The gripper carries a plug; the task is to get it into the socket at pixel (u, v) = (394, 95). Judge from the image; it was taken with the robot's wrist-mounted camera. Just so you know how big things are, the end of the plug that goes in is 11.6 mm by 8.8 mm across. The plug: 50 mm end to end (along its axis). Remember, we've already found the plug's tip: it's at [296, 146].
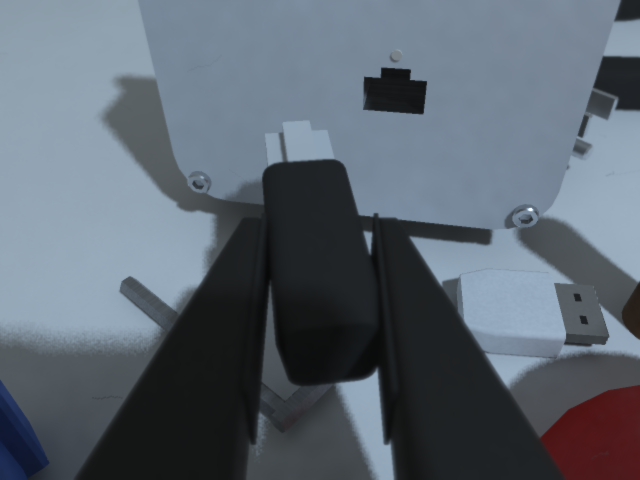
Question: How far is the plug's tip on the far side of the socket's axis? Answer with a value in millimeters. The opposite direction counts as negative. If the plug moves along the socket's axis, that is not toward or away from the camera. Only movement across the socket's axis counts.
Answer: 7.7
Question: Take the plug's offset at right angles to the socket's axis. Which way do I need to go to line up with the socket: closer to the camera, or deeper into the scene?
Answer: Closer to the camera.
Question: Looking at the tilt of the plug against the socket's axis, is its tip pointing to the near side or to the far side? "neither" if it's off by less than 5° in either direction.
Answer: far side
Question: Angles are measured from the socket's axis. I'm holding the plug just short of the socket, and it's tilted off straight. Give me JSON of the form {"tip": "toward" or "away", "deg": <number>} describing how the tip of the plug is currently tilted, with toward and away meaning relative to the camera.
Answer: {"tip": "away", "deg": 6}
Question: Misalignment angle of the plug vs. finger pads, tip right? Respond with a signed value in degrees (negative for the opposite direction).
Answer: -7
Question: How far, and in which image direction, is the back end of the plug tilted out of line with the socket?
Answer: 17° to the right
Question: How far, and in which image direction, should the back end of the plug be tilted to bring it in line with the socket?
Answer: 17° to the left
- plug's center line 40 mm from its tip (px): [323, 299]
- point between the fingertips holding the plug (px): [320, 242]
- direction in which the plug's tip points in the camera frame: [-0.12, -0.65, 0.75]
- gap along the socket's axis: 15.4 mm
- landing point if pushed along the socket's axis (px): [312, 105]
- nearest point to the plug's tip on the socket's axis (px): [385, 137]
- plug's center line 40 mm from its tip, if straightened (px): [232, 303]
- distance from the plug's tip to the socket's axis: 17.1 mm
